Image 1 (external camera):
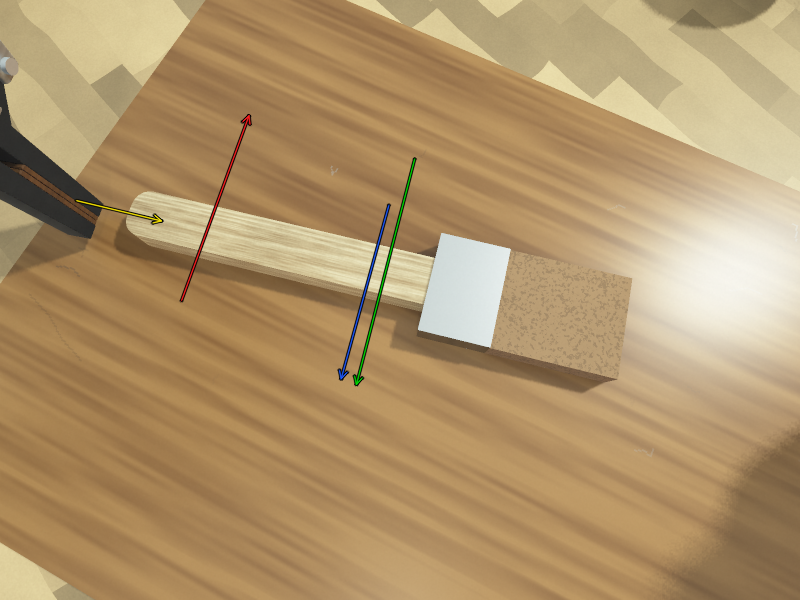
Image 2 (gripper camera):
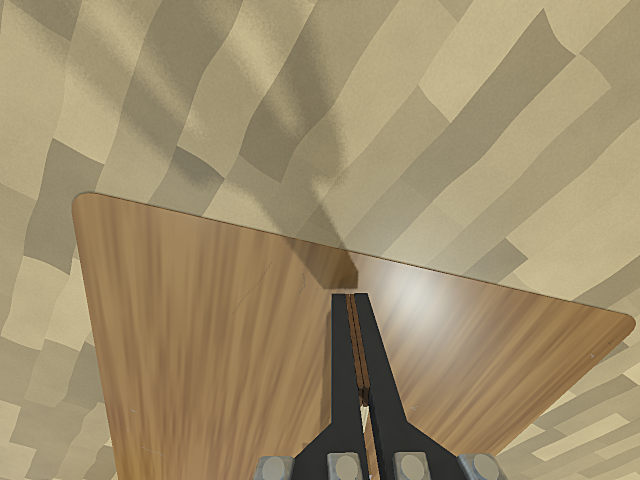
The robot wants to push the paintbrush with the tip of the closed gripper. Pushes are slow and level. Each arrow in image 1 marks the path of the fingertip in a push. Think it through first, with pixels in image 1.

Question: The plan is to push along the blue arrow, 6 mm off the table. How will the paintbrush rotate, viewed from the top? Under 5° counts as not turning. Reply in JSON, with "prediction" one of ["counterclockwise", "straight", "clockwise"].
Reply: Center of mass: (411, 281)
Path: (388, 205) to (341, 378)
Looking along the push, its line passes 16 mm right of the center of mass.
Pushing on the right turns it counterclockwise.
Answer: {"prediction": "counterclockwise"}
